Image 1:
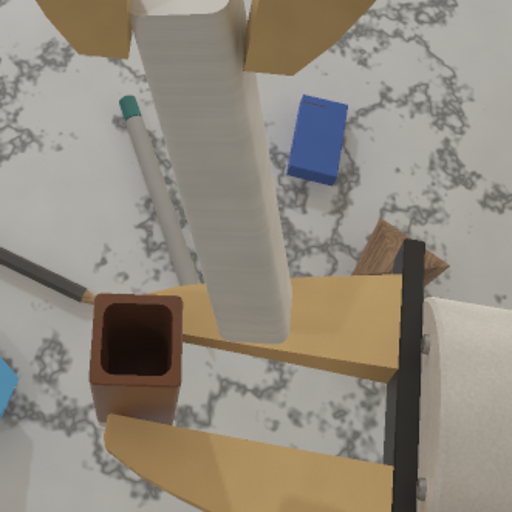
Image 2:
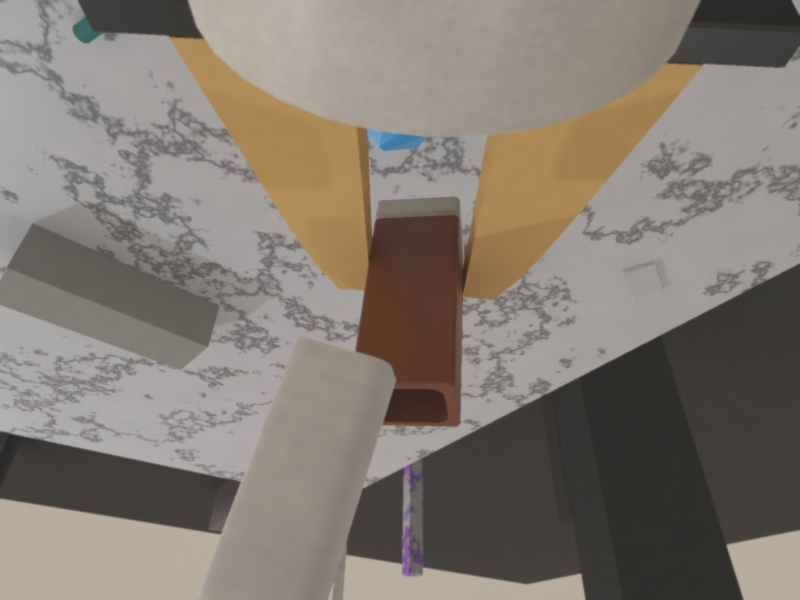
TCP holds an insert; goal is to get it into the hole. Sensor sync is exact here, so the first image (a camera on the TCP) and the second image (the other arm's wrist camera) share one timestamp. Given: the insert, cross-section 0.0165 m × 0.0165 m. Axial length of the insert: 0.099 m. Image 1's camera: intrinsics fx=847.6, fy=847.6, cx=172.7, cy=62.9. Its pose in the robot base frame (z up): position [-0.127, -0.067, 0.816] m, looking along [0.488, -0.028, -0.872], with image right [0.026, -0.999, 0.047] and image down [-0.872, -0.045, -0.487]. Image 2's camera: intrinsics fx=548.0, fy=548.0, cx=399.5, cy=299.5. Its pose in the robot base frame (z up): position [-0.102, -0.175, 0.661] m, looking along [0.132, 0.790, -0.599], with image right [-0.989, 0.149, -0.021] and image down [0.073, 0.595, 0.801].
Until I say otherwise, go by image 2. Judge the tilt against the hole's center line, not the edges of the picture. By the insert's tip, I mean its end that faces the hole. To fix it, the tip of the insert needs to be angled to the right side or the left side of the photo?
It needs to be angled to the left side.
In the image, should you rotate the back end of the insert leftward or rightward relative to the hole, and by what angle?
Rightward, 11°
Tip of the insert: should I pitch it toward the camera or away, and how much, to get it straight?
Away, 16°
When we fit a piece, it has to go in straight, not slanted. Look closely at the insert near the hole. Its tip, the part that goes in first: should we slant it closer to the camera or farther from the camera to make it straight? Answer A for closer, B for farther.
B
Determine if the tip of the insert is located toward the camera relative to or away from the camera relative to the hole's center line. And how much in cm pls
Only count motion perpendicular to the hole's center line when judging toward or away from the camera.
Toward, 2.58 cm
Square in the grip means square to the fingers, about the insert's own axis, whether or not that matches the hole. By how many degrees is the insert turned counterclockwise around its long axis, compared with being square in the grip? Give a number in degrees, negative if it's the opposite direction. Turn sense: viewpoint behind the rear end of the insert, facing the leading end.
-5
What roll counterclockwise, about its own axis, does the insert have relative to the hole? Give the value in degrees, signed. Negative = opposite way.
-7
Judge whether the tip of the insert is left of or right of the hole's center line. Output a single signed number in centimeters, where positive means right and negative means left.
-1.24
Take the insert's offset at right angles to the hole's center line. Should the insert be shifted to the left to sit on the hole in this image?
No
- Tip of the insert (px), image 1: (255, 311)
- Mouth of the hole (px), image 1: (137, 338)
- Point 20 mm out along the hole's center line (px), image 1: (137, 313)
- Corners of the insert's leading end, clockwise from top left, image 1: (226, 279), (293, 282), (288, 345), (217, 340)
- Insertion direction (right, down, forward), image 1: [-0.04, 0.54, 0.84]
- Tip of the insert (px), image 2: (348, 360)
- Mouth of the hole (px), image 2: (407, 406)
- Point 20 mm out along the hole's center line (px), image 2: (400, 501)
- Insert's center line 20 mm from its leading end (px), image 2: (308, 476)
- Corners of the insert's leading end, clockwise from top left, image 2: (292, 333), (389, 361), (397, 383), (314, 360)
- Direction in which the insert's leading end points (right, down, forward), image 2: [0.29, -0.90, 0.32]
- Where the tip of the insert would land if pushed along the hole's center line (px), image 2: (351, 338)
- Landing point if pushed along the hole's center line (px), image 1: (253, 316)
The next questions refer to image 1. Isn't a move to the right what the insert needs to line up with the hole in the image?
No
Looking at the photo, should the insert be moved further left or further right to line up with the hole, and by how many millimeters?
Further left, 26.2 mm
